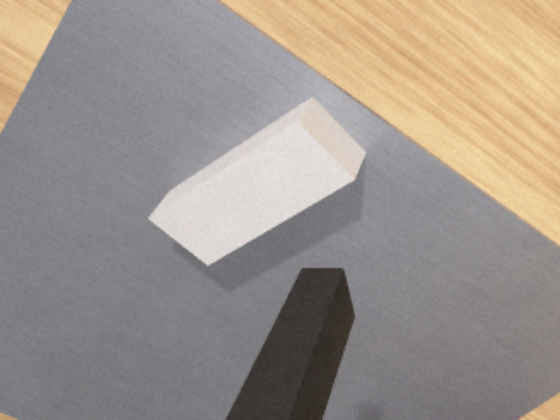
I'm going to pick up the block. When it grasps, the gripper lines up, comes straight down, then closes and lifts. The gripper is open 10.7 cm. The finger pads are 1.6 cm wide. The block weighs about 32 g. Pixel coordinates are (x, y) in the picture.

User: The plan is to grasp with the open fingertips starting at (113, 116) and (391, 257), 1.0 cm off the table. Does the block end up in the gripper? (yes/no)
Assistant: yes
